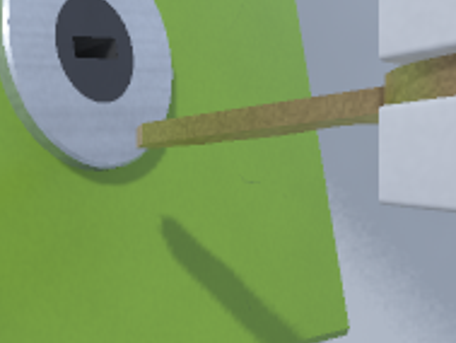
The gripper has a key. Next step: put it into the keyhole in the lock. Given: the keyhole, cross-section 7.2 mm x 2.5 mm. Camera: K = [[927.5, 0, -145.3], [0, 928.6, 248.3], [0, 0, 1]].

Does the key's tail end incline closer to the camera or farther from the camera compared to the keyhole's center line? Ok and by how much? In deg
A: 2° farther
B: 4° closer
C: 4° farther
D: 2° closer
B
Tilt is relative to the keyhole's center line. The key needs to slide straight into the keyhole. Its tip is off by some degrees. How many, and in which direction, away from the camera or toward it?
4 degrees, away from the camera.
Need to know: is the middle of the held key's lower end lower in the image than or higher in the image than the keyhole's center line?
Lower
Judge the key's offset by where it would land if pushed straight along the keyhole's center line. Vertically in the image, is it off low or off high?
Low
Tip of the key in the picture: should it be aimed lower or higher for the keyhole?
lower
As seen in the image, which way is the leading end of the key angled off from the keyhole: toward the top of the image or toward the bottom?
top
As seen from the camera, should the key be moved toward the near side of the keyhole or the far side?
far
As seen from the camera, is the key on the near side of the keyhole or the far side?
near
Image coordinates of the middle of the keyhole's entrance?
(95,47)
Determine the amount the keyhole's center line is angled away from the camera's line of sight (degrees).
51
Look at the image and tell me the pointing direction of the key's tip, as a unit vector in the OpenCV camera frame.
[-0.52, 0.00, 0.86]
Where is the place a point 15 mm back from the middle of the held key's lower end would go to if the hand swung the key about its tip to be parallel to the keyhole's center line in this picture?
(272,104)
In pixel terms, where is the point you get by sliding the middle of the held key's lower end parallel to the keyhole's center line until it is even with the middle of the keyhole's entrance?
(99,150)
